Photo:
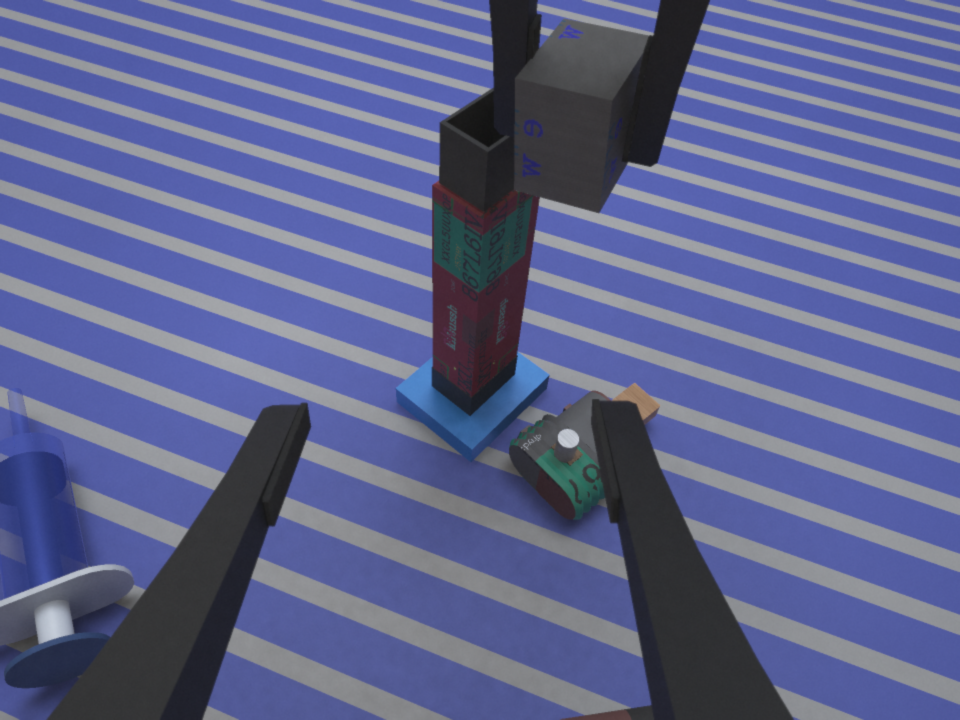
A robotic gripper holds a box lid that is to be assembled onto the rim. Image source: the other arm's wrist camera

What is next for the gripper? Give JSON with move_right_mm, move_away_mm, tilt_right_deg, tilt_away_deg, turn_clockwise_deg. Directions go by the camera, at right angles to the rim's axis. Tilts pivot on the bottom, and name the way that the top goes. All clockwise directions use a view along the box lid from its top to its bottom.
{"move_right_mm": -19.0, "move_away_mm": 15.5, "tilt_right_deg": 5, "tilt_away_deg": -3, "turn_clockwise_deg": 16}

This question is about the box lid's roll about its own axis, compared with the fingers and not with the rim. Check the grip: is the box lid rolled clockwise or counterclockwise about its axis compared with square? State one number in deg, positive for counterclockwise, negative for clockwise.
-7

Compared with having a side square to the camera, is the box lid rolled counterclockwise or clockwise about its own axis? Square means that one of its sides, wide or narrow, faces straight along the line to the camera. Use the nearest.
Clockwise
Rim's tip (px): (492, 116)
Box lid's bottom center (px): (577, 169)
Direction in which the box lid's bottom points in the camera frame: [0.02, 0.65, 0.76]
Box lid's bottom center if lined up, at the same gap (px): (493, 111)
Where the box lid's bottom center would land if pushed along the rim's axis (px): (576, 174)
